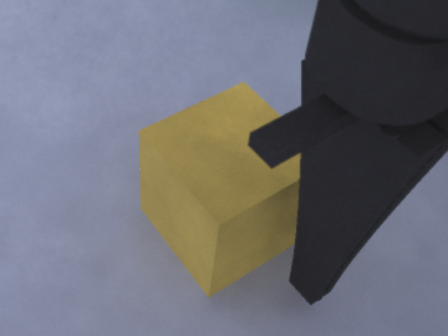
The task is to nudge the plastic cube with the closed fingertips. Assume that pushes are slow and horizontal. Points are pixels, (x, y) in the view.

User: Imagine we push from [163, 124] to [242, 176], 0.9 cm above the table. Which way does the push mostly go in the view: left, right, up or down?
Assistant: right

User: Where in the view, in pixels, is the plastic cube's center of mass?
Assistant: [226, 187]

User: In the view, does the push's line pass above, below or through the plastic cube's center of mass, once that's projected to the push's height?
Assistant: Above it

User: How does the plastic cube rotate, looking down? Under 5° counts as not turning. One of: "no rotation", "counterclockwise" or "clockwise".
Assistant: clockwise
